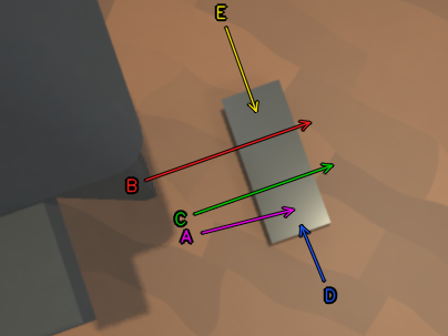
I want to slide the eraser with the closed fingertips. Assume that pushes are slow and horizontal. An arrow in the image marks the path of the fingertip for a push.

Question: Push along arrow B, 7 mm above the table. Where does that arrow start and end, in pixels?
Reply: From [145, 180] to [309, 122]

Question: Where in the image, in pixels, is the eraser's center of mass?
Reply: [276, 164]

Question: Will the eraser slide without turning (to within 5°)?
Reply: No.
